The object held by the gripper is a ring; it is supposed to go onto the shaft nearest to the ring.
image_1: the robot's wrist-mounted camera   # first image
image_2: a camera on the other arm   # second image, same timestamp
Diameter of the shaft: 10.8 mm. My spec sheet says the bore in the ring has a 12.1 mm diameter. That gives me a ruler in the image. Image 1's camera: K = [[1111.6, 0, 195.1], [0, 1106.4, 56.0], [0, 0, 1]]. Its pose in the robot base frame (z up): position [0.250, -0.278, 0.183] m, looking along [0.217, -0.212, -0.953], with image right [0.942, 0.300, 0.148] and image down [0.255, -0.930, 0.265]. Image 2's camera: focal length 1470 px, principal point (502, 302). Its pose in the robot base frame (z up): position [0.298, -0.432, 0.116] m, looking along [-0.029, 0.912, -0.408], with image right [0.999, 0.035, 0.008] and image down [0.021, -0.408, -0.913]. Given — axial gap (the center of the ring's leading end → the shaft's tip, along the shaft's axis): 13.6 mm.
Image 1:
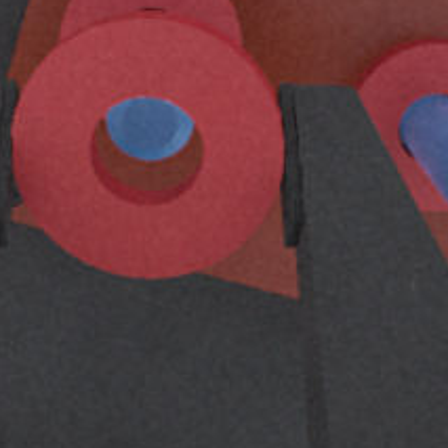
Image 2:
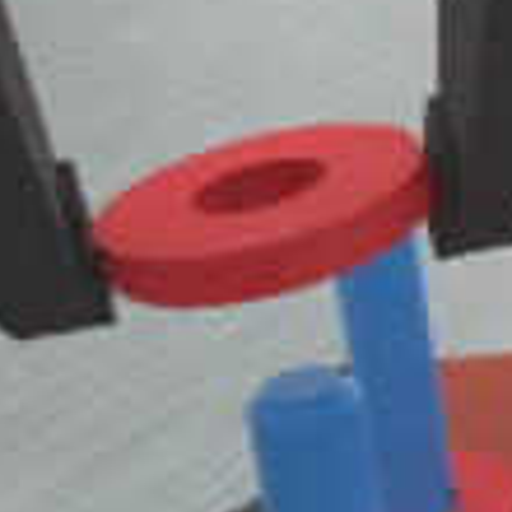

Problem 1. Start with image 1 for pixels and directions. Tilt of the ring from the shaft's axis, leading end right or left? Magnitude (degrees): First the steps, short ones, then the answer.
Leading end at (150, 138)
10 mm back along its center line: (141, 169)
If it were straight, that would be at (150, 169)
The difference has a component of 9.2 px left
At about 10.0 px/mm, that's 9.2 / 10.0 = 0.9 mm
Its tail end leans asin(0.9 / 10) = 5° that way, so its leading end points right
=> 5° right
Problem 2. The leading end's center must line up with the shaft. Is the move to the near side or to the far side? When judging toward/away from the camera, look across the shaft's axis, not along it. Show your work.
Image 1: leading end at (150, 138), shaft at (150, 123)
Image 2: leading end at (271, 232), shaft at (300, 382)
Let g be the gap along the axis, d the offset away from image 1's camera, and s the offset to the right in image 1
s ≈ 0.0 mm
In image 1 it looks 1.7 mm out along the axis: 0.29 g + 0.96 d = 1.7
In image 2 it looks 13.3 mm out along the axis: 0.9 g - 0.43 d + 0.02 s = 13.3
Solving: g = 13.7 mm, d = -2.4 mm
=> Far side
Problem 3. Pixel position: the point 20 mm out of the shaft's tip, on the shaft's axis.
(150, 179)
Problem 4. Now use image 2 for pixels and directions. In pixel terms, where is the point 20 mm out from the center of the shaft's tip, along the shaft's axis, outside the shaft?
(261, 170)
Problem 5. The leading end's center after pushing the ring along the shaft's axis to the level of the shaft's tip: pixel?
(297, 371)
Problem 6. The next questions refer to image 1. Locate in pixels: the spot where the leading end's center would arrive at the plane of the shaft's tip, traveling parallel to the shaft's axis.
(150, 104)
